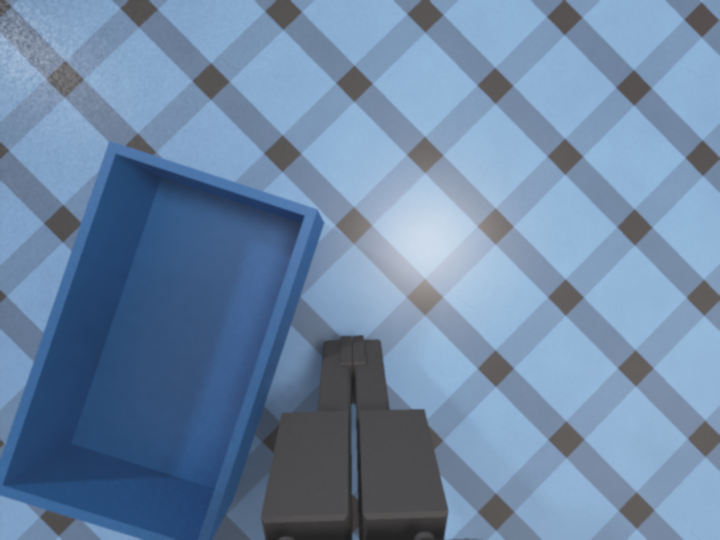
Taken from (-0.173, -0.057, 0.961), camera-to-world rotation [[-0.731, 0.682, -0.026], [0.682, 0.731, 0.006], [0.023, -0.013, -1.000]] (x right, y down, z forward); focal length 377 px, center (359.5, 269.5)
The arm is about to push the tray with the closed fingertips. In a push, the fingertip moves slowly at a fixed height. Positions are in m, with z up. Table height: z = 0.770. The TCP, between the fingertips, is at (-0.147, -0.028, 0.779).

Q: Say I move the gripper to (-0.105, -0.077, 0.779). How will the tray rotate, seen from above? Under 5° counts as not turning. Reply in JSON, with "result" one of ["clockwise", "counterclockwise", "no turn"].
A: {"result": "no turn"}

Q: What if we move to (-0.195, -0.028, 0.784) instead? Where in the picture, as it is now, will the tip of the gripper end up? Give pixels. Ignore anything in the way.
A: (426, 288)

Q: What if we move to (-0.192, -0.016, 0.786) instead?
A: (440, 312)
